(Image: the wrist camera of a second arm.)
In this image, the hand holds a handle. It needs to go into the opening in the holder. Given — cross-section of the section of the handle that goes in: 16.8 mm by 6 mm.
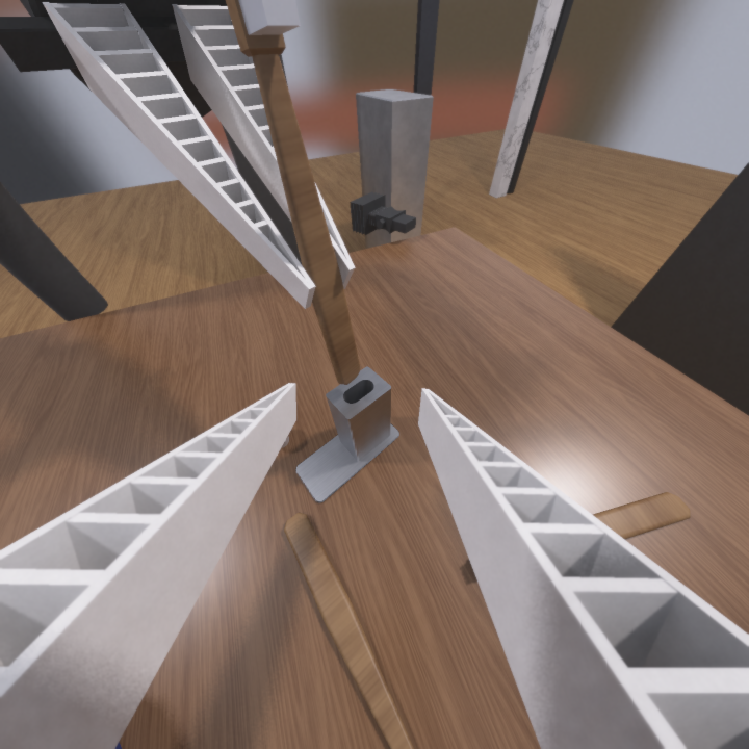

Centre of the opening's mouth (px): (358, 391)
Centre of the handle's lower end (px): (350, 379)
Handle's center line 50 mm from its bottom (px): (331, 305)
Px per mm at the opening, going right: 1.6
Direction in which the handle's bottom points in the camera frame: [0.11, 0.69, 0.72]
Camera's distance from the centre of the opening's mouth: 17.0 cm
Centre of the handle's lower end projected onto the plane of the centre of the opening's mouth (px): (352, 393)
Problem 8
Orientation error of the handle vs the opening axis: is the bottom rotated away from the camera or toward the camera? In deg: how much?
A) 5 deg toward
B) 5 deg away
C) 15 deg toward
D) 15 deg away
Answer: A
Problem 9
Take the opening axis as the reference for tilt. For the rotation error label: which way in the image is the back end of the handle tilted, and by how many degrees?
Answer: Left, 3°
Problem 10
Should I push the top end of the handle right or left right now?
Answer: Right
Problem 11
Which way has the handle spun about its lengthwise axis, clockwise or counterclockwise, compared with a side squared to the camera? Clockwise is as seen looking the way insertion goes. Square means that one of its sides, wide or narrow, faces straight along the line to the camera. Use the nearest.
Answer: Counterclockwise
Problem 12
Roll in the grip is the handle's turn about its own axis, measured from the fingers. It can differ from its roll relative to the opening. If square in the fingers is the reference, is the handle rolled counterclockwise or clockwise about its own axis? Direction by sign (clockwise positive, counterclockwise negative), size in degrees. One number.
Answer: -7
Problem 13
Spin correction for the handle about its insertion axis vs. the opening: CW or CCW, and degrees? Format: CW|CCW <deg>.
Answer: CW 7
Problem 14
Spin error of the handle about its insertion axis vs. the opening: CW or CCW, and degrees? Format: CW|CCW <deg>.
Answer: CCW 7
